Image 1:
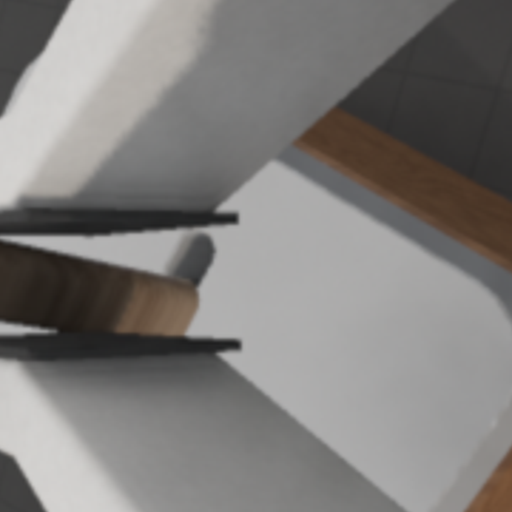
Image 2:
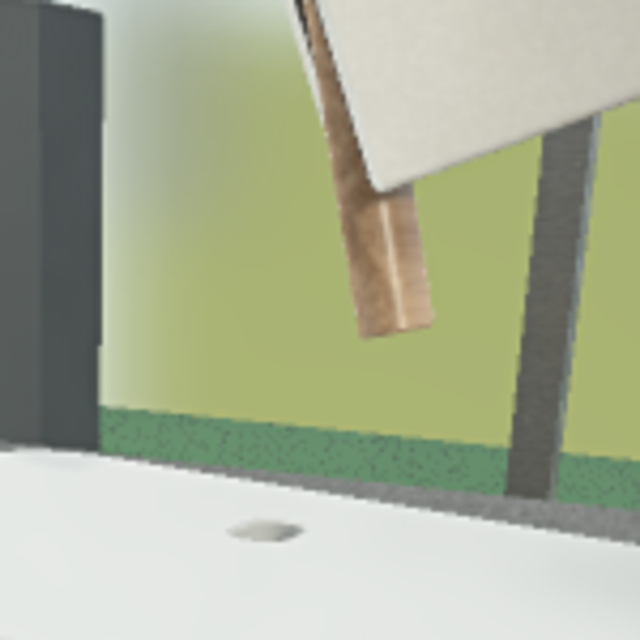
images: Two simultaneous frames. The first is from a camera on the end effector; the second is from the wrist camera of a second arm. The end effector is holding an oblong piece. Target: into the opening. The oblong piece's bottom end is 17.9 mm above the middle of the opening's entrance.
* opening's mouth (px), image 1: (189, 262)
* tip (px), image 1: (177, 315)
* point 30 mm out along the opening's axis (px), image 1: (43, 260)
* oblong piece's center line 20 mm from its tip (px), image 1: (35, 288)
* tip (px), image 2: (397, 333)
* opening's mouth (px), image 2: (269, 529)
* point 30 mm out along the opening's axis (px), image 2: (288, 163)
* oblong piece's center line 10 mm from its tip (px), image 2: (376, 204)
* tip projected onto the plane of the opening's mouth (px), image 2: (380, 550)
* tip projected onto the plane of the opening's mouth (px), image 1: (254, 310)
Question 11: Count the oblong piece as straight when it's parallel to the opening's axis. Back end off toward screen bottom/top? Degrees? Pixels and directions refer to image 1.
Toward screen top, 9°
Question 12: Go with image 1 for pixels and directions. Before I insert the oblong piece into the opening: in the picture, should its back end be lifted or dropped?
Dropped
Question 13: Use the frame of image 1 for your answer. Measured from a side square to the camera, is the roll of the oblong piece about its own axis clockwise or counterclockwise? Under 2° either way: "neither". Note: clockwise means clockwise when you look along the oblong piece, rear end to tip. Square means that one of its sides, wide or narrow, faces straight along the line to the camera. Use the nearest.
clockwise
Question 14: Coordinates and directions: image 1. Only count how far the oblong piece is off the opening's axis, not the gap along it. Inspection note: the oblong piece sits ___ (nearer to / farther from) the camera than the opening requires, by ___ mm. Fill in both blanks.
Nearer to, 8.8 mm
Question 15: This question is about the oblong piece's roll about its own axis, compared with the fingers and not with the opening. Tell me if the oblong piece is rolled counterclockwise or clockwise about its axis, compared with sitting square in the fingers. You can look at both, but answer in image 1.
clockwise
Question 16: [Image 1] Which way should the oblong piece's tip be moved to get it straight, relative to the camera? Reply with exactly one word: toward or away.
away
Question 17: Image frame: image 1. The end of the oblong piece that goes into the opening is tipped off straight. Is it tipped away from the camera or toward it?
toward
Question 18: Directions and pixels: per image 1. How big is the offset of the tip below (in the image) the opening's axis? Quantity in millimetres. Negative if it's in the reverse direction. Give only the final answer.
6.1
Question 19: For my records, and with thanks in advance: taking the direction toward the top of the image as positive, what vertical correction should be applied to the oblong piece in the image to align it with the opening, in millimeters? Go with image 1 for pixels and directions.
+6.1 mm
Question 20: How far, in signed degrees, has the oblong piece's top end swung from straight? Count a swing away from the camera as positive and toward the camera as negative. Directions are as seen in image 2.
+7°
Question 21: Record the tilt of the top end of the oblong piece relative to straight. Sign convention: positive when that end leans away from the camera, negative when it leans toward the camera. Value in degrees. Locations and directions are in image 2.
7°
